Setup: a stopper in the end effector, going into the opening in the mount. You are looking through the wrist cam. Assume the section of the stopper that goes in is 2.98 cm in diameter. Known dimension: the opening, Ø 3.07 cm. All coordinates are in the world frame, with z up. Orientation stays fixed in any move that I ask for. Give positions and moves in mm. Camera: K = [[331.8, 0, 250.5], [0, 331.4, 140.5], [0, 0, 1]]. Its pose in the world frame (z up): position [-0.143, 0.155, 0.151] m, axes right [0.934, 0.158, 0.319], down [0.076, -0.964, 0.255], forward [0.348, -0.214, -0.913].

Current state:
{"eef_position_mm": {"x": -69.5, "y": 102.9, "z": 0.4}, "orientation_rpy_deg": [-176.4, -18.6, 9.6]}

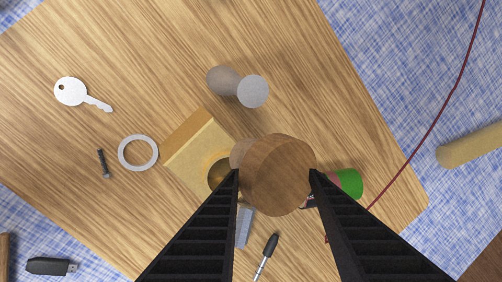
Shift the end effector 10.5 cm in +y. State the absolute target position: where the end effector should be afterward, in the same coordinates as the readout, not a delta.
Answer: {"x": -69.5, "y": 207.9, "z": 0.4}
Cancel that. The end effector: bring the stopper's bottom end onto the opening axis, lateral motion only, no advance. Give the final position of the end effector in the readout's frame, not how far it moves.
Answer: {"x": -65.6, "y": 74.3, "z": 0.4}
